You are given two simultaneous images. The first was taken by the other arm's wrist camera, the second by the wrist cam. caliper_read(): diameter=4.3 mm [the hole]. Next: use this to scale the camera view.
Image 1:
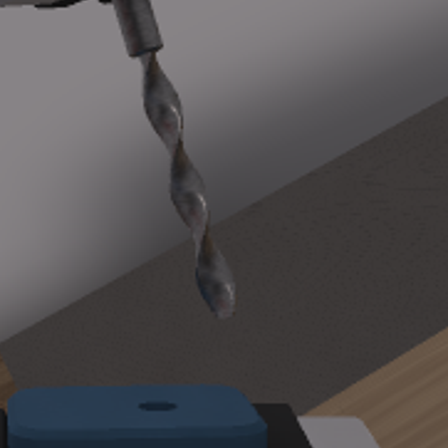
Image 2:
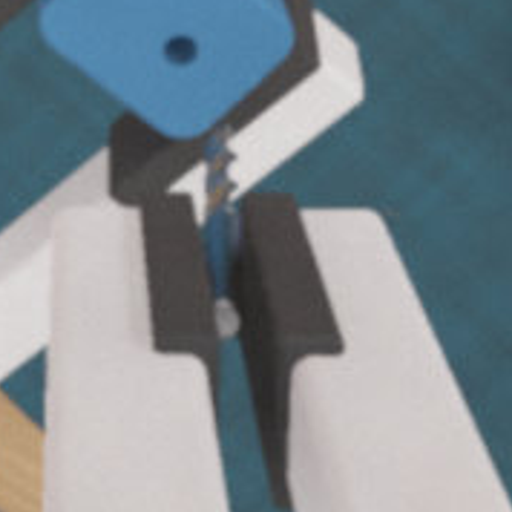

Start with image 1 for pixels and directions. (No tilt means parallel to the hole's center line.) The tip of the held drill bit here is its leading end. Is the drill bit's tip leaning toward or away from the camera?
It's leaning toward the camera.

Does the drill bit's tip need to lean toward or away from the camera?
It needs to lean away from the camera.

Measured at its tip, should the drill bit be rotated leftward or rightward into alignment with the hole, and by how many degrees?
Leftward, 16°

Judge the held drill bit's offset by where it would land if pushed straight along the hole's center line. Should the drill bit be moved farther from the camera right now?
Yes

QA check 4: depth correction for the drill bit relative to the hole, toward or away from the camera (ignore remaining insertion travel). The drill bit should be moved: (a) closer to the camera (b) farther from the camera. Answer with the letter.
b

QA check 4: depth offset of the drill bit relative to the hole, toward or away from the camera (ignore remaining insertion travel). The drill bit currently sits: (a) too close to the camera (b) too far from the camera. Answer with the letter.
a

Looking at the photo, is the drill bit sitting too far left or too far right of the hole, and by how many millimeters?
Too far right, 7.3 mm

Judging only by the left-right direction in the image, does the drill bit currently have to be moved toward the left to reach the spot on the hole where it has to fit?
Yes

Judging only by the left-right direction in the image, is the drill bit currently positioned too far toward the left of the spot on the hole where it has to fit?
No
